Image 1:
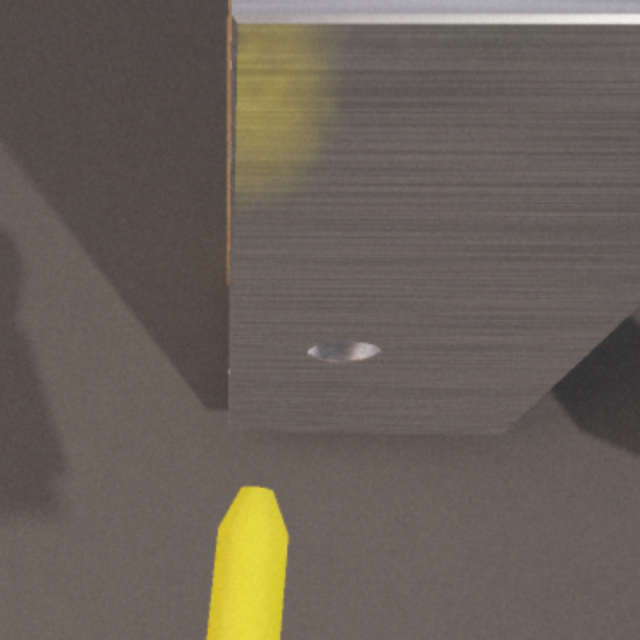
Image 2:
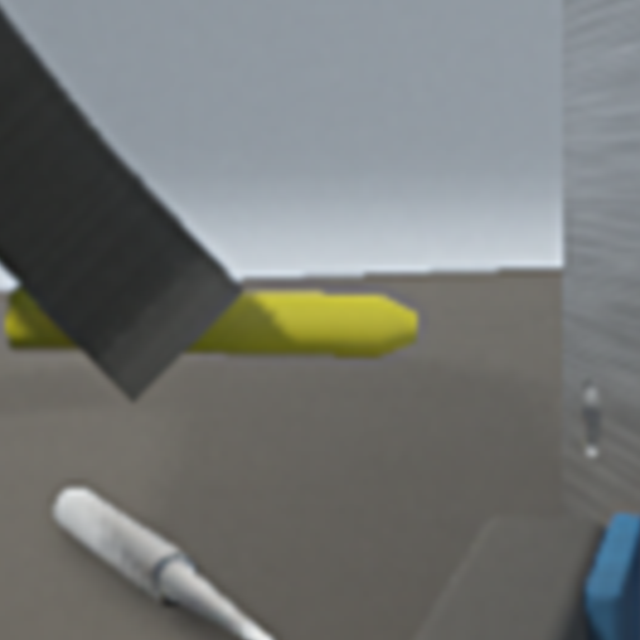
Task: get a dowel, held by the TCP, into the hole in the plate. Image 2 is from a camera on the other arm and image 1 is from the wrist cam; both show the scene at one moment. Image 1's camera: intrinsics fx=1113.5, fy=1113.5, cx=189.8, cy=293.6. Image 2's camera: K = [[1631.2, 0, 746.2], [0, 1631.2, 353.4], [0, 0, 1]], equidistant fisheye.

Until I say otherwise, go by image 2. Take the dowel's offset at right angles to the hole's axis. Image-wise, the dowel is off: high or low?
High
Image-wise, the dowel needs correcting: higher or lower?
Lower
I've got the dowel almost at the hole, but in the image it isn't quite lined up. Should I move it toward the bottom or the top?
bottom
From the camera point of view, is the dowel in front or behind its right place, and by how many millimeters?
Behind, 9.9 mm
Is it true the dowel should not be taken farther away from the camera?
Yes
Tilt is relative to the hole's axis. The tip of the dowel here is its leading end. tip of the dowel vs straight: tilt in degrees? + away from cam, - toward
-5°
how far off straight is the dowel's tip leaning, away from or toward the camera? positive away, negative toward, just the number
-5°
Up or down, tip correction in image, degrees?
Up 3°
